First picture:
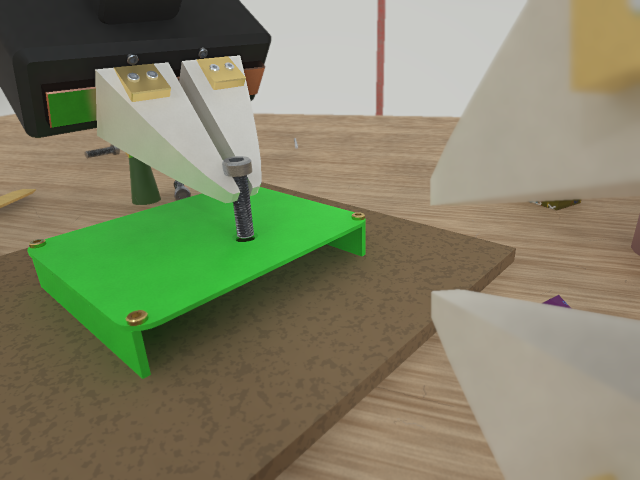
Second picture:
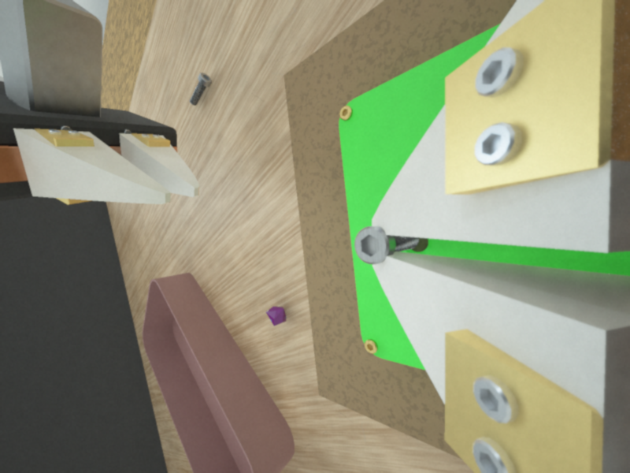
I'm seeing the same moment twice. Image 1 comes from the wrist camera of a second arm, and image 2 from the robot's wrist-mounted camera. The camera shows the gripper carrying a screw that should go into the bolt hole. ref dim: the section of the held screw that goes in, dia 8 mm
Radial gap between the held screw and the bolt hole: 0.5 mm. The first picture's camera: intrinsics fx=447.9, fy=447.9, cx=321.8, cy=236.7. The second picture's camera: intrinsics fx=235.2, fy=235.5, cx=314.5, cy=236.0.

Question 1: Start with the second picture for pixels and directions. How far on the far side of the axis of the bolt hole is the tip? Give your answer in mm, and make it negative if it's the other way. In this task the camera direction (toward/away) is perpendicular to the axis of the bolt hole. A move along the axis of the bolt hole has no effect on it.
1.9
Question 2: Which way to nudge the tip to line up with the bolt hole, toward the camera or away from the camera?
toward
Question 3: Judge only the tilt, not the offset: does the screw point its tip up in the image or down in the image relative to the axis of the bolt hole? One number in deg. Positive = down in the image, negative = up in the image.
3
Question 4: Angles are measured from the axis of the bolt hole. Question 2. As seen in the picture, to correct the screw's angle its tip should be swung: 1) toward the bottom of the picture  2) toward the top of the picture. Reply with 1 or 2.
2
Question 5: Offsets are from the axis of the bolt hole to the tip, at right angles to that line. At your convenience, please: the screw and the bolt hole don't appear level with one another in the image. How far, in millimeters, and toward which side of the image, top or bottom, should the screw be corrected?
Toward the bottom, 1.8 mm
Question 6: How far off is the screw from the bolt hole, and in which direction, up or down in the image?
1.8 mm up
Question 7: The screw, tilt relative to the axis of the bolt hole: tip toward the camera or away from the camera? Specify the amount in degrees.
toward, 1°
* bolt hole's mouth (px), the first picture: [245, 236]
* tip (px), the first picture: [245, 235]
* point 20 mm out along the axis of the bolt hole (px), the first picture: [240, 195]
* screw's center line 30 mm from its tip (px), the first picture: [238, 172]
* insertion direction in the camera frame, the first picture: [0.03, 0.92, 0.40]
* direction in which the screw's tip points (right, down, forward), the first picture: [0.03, 0.89, 0.45]
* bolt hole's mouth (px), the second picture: [416, 242]
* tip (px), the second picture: [409, 239]
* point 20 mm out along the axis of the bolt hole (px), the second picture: [400, 247]
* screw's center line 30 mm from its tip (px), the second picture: [377, 244]
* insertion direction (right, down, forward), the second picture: [0.63, -0.08, 0.77]
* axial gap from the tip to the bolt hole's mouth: 1.9 mm
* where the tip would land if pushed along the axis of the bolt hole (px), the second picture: [410, 239]
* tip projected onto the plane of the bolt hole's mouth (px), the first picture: [246, 238]
